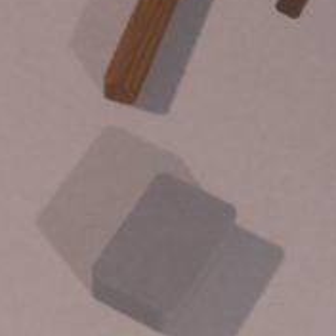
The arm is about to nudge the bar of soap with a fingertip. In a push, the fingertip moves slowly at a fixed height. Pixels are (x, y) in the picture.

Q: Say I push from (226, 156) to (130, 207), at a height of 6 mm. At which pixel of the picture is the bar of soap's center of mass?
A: (164, 252)

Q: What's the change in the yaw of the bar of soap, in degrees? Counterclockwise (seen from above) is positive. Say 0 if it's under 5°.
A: 28
